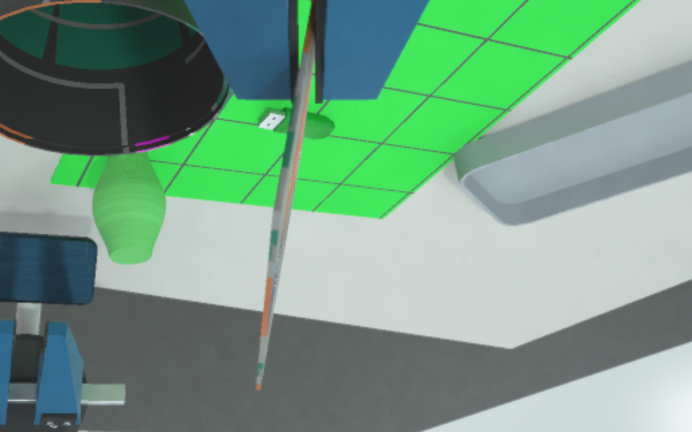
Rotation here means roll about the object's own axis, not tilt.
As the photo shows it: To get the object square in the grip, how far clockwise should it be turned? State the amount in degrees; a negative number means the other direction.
-8
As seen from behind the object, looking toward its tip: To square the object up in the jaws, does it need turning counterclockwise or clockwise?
Counterclockwise
